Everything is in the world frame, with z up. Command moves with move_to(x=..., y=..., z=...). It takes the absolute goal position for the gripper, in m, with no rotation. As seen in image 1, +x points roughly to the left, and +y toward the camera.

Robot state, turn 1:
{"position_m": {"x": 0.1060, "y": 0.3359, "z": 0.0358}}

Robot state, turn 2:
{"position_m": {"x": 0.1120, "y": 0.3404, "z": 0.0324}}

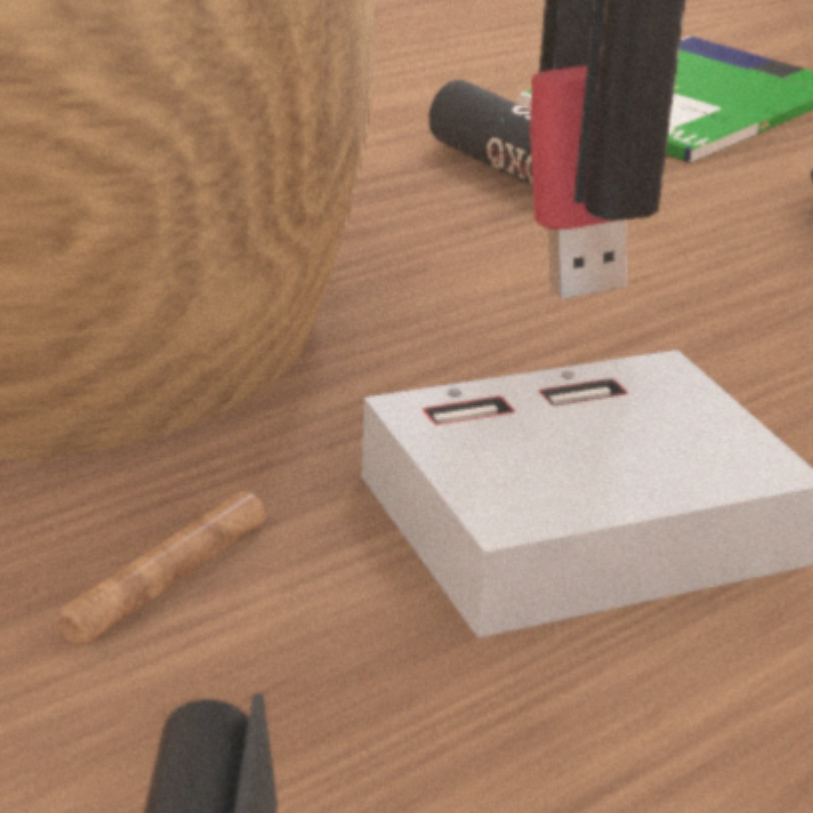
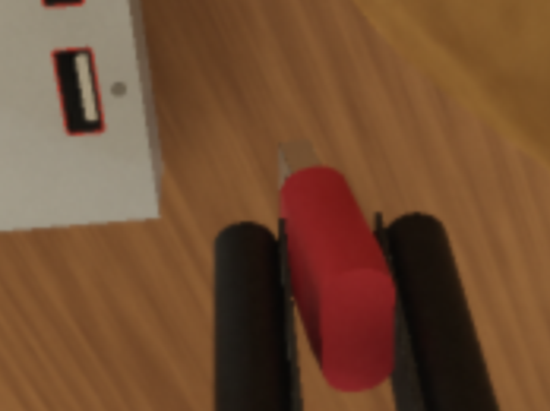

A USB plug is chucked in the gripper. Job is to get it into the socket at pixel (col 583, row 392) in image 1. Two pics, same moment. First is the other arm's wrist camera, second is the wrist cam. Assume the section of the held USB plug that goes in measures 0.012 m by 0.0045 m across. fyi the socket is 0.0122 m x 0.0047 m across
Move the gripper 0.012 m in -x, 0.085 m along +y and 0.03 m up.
move_to(x=0.1000, y=0.4254, z=0.0624)
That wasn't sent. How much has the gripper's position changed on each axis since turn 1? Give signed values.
{"x": 0.0060, "y": 0.0045, "z": -0.0034}
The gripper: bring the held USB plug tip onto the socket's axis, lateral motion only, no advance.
move_to(x=0.1156, y=0.3711, z=0.0324)
